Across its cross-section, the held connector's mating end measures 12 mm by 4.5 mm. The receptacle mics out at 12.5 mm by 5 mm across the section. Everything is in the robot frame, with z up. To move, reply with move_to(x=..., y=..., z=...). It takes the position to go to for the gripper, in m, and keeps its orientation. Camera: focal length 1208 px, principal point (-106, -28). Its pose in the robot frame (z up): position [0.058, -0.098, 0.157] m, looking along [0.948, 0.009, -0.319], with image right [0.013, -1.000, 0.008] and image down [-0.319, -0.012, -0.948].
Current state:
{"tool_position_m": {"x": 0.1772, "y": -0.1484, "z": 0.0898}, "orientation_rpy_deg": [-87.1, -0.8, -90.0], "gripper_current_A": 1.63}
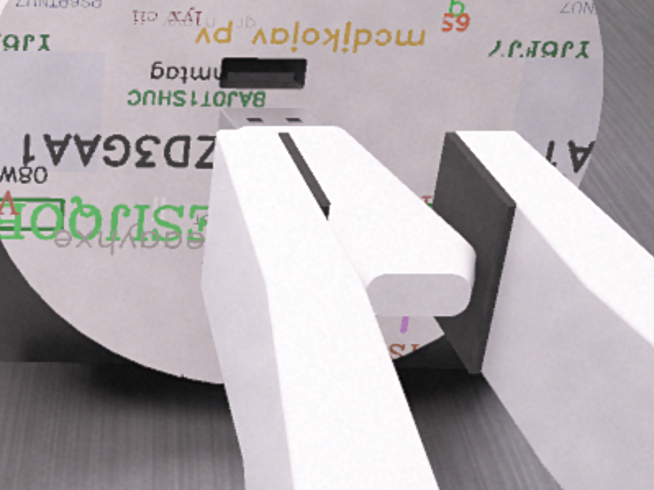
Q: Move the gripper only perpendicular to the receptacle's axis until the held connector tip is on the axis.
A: move_to(x=0.1772, y=-0.1504, z=0.0938)
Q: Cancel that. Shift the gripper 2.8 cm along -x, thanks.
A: move_to(x=0.1492, y=-0.1484, z=0.0898)
